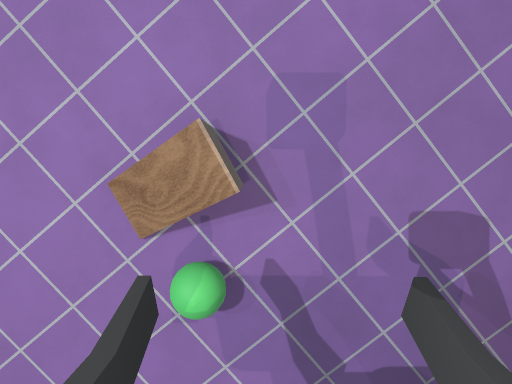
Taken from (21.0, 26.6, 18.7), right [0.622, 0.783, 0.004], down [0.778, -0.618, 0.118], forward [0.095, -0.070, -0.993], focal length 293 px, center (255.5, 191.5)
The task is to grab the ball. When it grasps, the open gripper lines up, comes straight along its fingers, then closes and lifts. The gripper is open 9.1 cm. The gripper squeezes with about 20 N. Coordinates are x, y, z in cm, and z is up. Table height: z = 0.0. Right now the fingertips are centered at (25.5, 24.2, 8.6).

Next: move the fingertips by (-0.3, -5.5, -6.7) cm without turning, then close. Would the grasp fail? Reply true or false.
false
